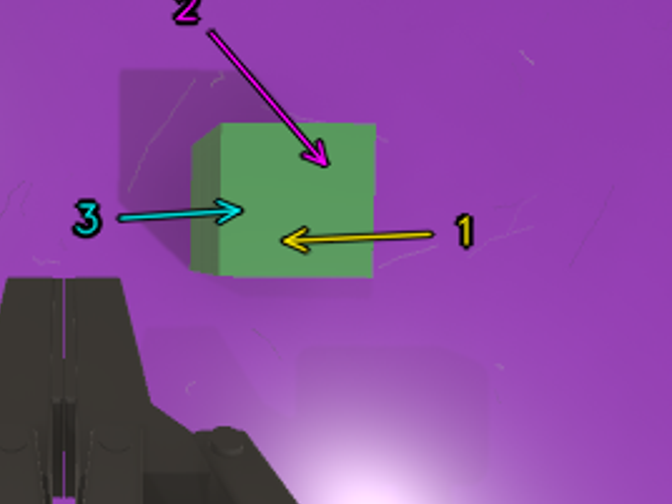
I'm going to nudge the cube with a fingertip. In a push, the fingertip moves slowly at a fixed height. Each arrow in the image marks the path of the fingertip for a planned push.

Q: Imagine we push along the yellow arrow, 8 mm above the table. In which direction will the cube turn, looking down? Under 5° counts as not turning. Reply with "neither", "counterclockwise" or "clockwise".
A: clockwise
